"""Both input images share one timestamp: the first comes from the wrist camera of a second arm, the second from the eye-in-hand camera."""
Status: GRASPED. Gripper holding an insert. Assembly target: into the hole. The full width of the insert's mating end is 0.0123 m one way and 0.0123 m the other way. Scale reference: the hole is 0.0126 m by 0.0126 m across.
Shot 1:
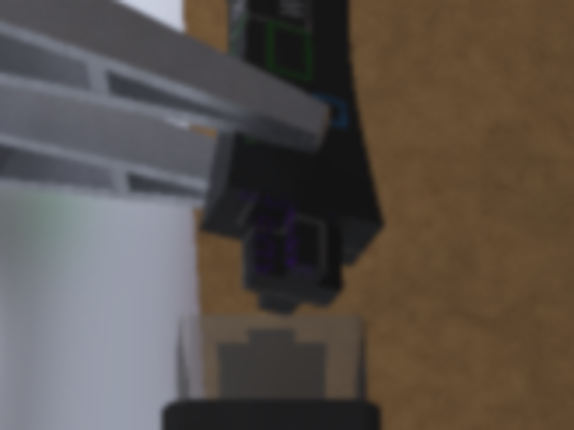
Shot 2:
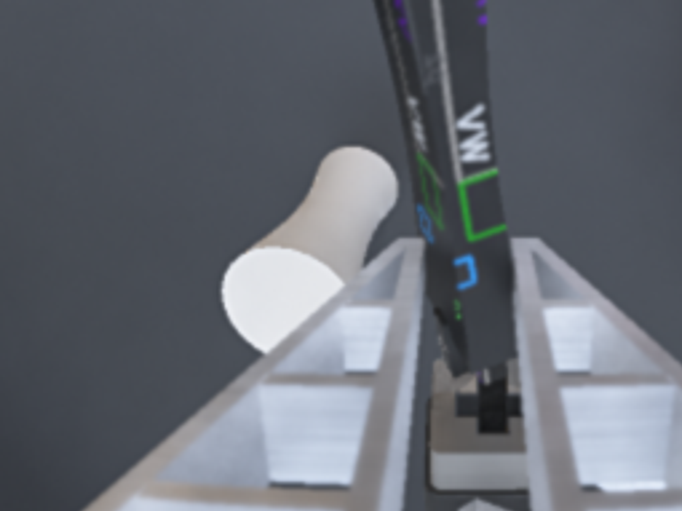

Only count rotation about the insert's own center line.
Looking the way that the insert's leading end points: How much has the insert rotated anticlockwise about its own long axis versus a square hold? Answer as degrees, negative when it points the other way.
23

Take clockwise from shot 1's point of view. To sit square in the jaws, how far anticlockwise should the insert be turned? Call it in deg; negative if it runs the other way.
23

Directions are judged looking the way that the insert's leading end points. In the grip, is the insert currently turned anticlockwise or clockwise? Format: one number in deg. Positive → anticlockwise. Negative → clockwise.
23

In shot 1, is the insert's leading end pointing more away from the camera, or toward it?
Toward

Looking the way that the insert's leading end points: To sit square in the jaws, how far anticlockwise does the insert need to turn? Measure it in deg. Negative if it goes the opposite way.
-23
